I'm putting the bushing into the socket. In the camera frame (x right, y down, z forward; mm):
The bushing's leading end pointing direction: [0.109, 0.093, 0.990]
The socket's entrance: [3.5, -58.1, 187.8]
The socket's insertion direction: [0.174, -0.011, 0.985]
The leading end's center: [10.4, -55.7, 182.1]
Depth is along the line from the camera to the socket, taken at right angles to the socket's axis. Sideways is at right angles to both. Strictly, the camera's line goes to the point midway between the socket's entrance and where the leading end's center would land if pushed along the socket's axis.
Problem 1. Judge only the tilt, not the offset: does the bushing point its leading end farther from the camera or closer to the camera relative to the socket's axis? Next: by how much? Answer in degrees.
4° closer
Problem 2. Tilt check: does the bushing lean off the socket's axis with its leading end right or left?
left
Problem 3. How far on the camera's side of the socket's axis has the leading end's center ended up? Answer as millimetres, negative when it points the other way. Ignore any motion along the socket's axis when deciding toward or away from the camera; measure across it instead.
5.4
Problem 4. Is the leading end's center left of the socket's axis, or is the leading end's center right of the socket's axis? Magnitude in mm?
6.1 mm right
